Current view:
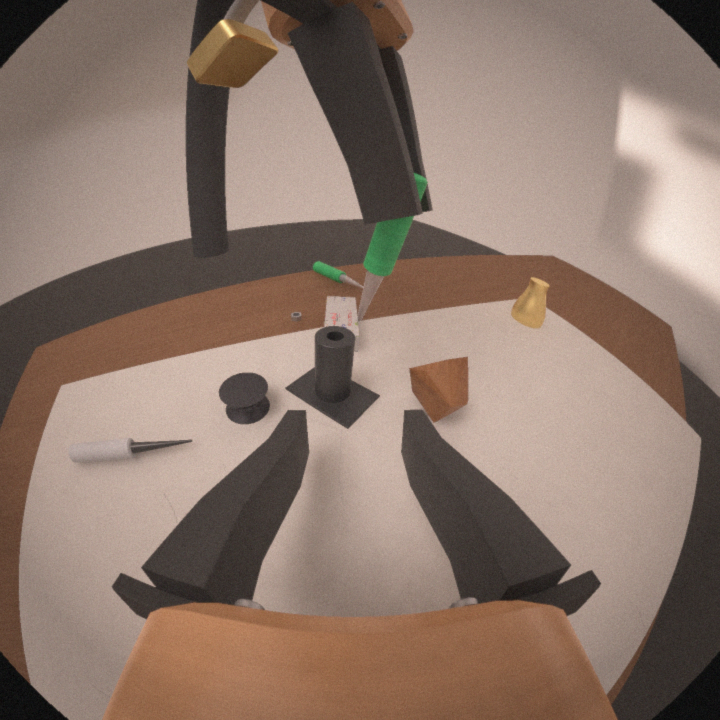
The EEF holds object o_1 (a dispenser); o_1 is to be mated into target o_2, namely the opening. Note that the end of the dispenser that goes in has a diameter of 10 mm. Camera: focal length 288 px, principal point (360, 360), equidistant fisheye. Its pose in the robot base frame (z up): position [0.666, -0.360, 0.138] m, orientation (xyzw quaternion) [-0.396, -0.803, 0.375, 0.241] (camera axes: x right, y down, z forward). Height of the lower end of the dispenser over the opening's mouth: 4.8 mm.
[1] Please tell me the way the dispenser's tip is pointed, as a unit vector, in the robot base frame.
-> [-0.06, -0.25, -0.97]
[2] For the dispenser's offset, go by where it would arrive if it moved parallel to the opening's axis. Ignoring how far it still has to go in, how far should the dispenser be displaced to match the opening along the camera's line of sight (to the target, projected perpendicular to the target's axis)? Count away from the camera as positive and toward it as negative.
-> -8 mm
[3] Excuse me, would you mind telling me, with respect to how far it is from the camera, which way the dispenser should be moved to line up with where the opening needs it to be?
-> Nearer the camera
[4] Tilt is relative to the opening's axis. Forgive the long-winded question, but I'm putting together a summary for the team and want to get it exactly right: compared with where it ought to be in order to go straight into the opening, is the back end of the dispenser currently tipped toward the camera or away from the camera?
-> Toward
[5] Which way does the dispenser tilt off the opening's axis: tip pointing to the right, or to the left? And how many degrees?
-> 10° left
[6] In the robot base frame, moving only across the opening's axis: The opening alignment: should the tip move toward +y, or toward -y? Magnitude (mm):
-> 6 mm -y
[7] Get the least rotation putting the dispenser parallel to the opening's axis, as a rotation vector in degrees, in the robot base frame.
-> [15, -3, 0]
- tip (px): (357, 324)
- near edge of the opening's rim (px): (334, 340)
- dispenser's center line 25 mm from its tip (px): (369, 291)
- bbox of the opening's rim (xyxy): [326, 331, 343, 340]
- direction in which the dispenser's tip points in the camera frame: [-0.26, 0.64, 0.73]
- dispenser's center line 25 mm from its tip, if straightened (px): (361, 286)
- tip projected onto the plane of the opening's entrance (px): (356, 330)
